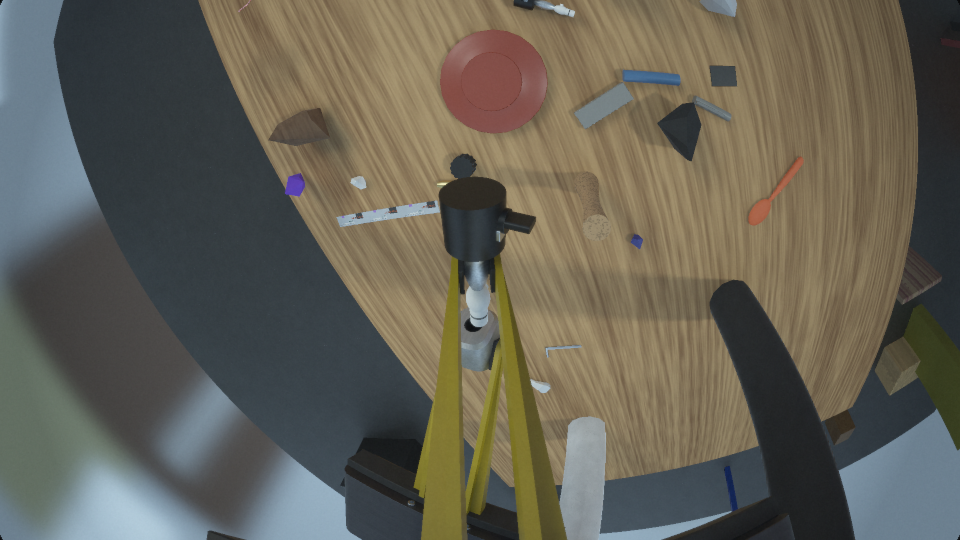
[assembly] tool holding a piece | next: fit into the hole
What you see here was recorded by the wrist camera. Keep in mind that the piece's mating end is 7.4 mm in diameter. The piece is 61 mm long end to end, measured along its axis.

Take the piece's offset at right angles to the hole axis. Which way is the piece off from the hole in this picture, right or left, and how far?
Right, 3 mm
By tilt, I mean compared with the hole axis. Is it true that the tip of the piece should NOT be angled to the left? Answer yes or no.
yes
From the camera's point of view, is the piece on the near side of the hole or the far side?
The near side.
